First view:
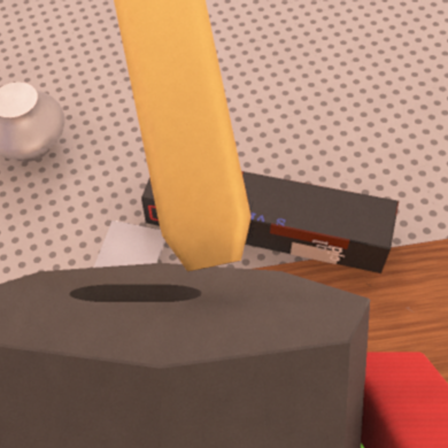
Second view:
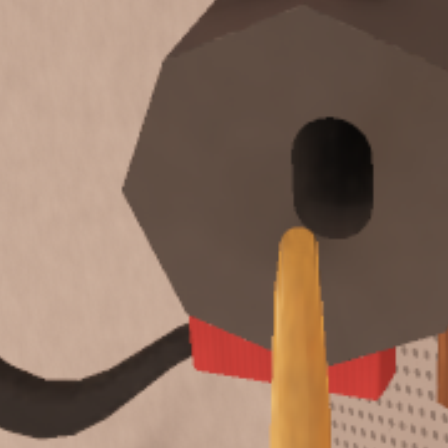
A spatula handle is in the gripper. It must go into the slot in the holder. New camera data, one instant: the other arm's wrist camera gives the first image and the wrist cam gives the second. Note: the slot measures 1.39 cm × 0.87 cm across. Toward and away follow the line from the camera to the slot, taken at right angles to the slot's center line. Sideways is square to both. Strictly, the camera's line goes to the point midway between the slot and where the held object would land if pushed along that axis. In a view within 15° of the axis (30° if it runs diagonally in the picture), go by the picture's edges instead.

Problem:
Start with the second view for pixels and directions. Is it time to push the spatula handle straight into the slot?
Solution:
Not yet. Swing the spatula handle's tail end 6.5° left and 16.0° away from the camera, pivoting on its leading end. Turn it 8.3° counterclockwise, as seen from its tail end. Move the spatula handle 8.7 mm towards the camera. Then slide it straight in.
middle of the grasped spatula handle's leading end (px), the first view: (214, 266)
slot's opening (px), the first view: (135, 292)
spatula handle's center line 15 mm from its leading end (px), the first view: (183, 118)
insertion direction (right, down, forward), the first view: [0.00, 0.98, 0.19]
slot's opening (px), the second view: (332, 179)
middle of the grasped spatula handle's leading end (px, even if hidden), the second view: (295, 259)
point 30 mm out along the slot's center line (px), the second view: (269, 313)
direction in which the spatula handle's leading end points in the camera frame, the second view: [-0.02, -0.36, 0.93]
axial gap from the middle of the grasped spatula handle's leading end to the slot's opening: 3.5 mm
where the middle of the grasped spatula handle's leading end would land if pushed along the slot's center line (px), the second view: (302, 245)
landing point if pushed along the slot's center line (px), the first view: (213, 300)

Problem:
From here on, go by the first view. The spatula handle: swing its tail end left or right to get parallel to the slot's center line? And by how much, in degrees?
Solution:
11.8° right

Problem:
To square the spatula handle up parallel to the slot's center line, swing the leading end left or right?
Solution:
left
